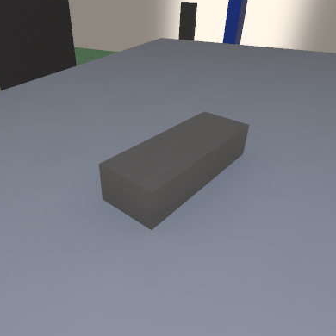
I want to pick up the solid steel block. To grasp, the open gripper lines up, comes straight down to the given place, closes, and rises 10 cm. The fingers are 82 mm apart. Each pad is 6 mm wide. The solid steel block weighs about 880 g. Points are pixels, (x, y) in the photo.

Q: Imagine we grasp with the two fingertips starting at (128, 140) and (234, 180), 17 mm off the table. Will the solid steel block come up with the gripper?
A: Yes
